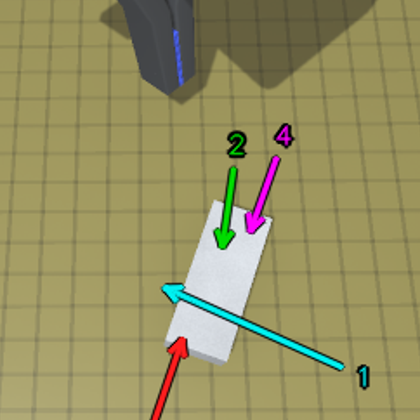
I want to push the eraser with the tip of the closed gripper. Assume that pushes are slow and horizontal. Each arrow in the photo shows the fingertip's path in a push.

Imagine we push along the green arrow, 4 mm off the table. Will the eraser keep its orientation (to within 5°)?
Yes.
